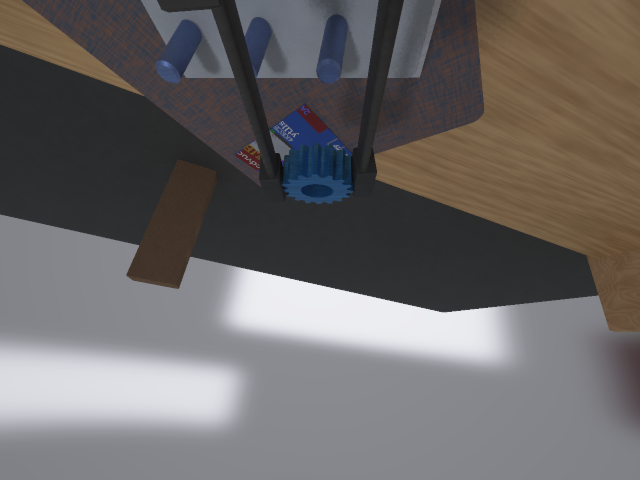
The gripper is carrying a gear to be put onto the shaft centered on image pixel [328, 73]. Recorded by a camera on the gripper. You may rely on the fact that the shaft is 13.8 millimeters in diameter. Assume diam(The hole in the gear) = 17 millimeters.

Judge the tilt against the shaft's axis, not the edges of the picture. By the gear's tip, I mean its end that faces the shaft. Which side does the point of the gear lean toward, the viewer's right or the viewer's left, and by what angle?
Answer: The viewer's left, 6°
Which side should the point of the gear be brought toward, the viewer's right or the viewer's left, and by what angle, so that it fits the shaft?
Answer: The viewer's right, 6°
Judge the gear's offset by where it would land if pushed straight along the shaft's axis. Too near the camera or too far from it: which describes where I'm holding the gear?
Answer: Too far from it.
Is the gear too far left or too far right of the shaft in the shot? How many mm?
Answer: Right, 2.9 mm
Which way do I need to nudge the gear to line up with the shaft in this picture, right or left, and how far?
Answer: Left, 2.9 mm
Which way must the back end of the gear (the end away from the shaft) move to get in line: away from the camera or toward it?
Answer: Toward it
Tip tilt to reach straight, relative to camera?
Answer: 10° away from the camera.
